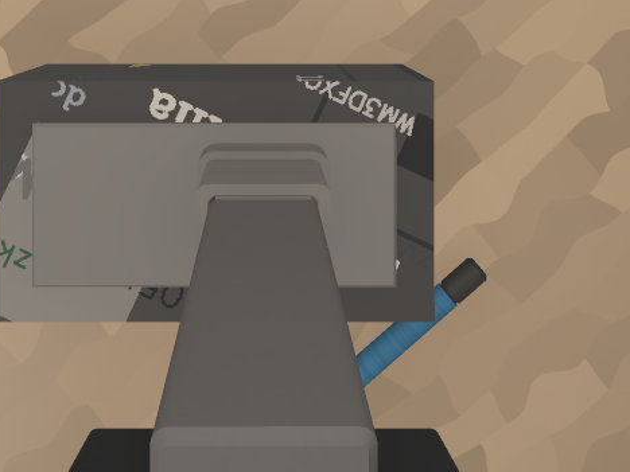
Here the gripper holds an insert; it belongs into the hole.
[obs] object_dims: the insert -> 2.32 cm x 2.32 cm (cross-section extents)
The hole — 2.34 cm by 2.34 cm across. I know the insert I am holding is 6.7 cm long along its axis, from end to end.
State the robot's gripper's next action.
It's lined up and straight, so push it straight in.
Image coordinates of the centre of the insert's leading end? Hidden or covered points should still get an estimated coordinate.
(263, 252)
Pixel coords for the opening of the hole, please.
(263, 251)
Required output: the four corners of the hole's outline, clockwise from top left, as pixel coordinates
(208, 196), (318, 196), (318, 306), (208, 306)
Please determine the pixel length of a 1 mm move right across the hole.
4.7
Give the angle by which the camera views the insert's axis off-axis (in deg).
24
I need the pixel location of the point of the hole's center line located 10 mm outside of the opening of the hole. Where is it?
(263, 273)
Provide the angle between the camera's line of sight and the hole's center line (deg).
24
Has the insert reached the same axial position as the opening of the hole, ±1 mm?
Yes
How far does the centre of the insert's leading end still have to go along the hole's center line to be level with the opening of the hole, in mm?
0.2 mm
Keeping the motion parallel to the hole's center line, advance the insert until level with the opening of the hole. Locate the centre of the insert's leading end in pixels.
(263, 251)
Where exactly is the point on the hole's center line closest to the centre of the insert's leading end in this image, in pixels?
(263, 251)
